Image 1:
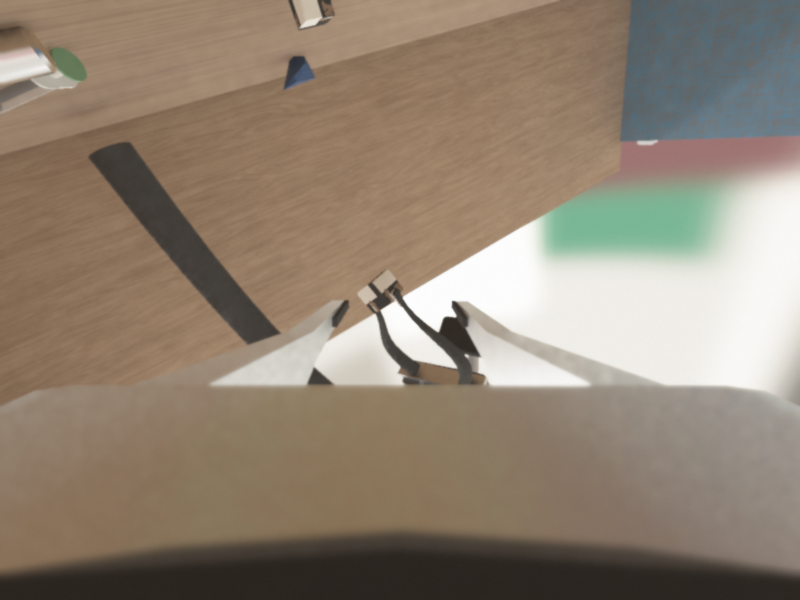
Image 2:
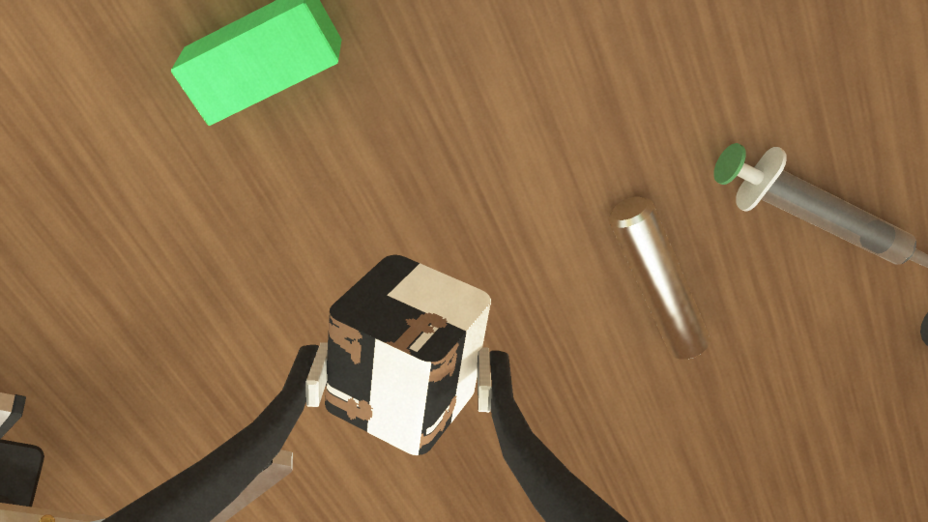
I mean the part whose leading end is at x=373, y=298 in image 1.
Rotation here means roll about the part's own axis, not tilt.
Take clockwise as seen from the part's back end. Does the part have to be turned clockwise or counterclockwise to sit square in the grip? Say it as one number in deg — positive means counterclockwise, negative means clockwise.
27
